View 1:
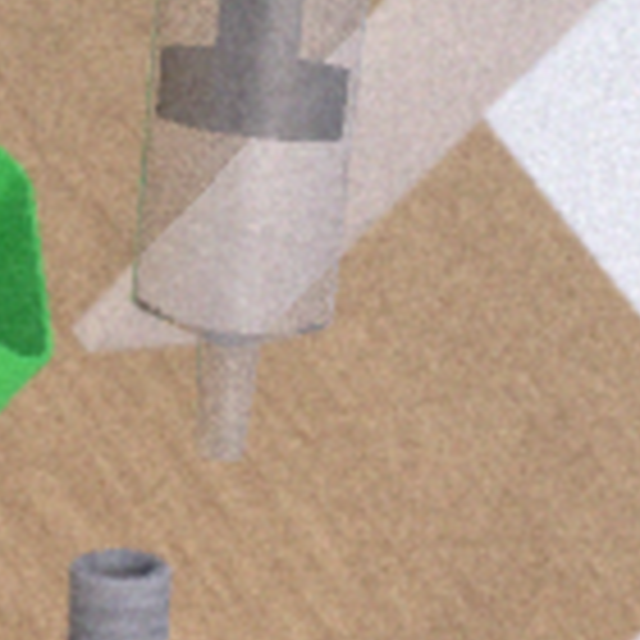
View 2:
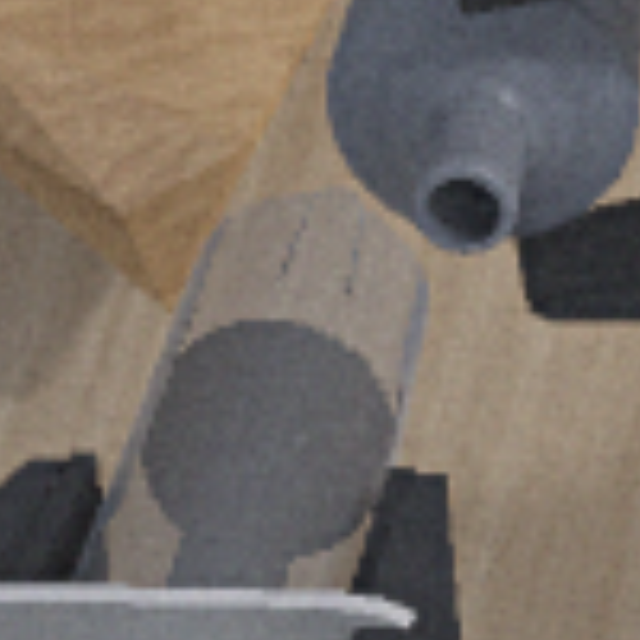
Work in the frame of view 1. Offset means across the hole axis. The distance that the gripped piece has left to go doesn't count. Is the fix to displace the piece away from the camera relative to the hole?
No

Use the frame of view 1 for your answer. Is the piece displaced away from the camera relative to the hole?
Yes

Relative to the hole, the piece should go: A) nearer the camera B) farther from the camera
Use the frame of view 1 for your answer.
A

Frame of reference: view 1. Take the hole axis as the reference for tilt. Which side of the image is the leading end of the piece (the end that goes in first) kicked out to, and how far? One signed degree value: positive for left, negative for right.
2°

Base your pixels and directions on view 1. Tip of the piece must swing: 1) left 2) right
2

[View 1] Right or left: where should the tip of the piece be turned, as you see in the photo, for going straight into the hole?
right

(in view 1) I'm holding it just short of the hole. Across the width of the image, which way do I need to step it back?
To the left.

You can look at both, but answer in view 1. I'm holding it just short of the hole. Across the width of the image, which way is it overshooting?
To the right.
